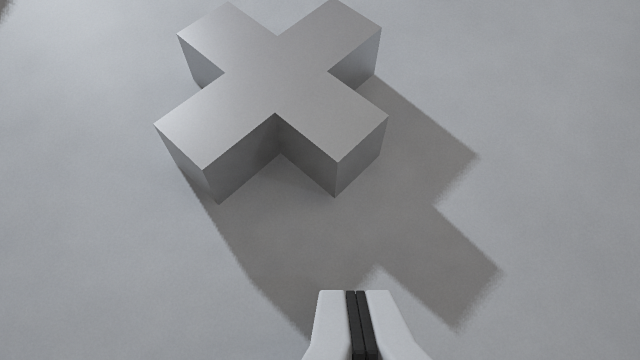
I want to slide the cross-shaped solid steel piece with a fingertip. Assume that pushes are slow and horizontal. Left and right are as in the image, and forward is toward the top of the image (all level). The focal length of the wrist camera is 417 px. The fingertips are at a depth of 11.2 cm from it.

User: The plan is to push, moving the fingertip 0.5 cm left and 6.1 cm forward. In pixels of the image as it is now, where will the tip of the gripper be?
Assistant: [332, 128]

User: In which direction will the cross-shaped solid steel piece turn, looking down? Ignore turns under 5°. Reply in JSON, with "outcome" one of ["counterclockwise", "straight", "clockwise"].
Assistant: {"outcome": "counterclockwise"}

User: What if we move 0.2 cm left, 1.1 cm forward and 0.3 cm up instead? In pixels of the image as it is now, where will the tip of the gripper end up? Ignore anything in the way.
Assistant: [347, 270]

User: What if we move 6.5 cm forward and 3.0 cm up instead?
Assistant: [353, 51]

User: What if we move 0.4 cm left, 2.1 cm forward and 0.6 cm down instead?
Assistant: [336, 245]
